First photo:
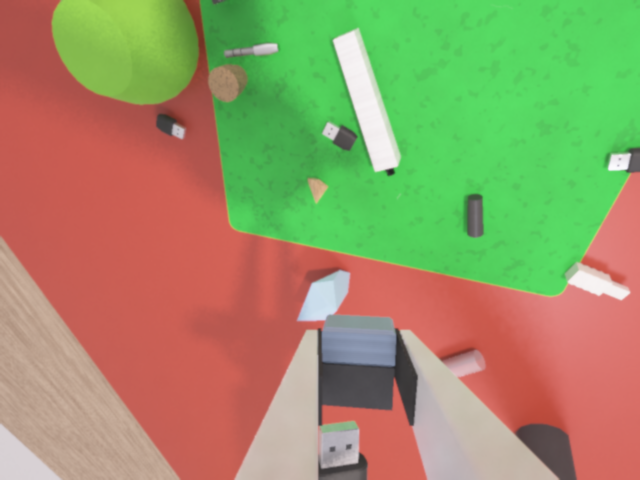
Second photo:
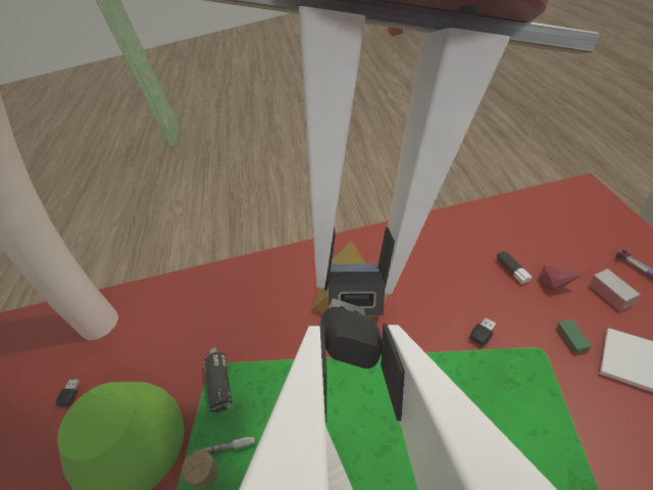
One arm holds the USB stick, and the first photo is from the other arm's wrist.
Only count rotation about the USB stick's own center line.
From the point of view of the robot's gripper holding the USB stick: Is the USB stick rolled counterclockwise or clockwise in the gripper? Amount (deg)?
19.8° clockwise
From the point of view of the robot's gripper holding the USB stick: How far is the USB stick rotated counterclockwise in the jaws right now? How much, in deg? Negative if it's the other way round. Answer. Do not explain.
-19.8
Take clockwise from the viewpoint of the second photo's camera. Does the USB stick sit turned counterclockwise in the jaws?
No
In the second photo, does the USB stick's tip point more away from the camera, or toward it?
Away
